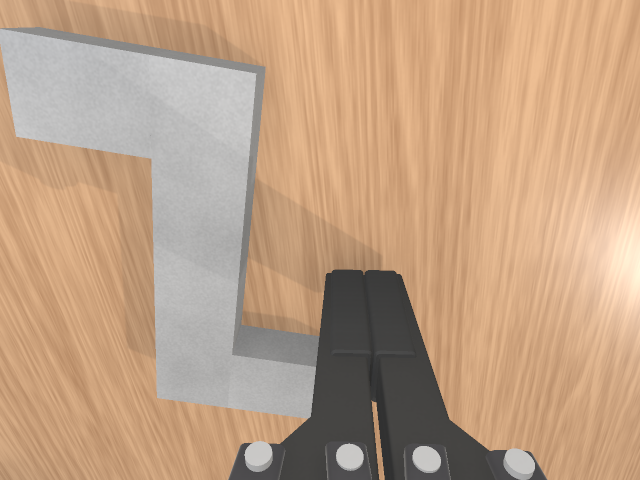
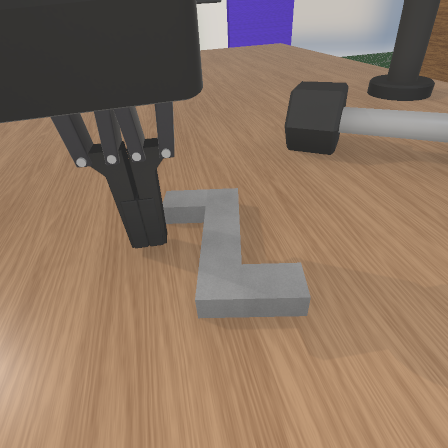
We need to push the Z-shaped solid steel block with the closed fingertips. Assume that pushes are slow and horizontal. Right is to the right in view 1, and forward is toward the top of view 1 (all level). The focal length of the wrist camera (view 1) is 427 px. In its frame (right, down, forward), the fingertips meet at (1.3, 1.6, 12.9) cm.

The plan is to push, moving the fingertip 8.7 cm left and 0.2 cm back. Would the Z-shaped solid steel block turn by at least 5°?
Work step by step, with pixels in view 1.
The push goes from (362, 291) to (82, 293).
In view 1, it goes mostly left.
The center of mass is at (203, 255).
The push's line passes below the center of mass.
Pushing left, below the center of mass, turns it clockwise.
Answer: Yes

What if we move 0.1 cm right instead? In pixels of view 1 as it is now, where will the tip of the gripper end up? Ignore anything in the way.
(364, 291)

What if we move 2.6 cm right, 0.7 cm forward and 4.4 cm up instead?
(508, 386)

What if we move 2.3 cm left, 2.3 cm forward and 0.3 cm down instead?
(284, 218)
